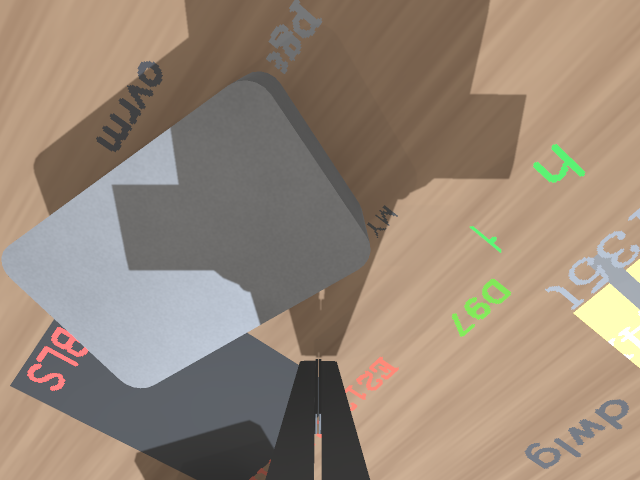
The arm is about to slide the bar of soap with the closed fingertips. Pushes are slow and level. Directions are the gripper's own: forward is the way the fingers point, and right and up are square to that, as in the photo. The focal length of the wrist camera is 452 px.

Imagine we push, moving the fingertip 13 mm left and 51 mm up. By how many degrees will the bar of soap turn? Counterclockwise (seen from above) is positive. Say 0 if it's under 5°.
27

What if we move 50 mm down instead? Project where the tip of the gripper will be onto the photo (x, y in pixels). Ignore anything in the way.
(317, 478)

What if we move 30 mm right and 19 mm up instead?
(419, 318)

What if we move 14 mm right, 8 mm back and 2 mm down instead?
(366, 390)

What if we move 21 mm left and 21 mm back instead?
(238, 421)

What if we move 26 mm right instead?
(400, 368)
